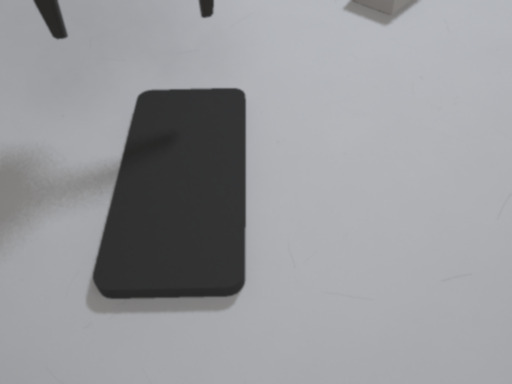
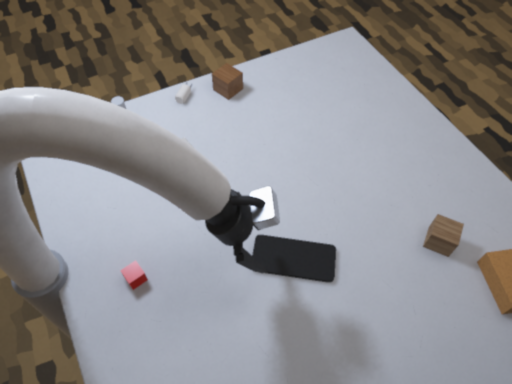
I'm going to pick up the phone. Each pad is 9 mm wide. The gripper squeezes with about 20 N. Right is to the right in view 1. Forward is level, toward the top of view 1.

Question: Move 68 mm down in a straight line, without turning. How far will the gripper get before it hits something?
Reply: About 55 mm
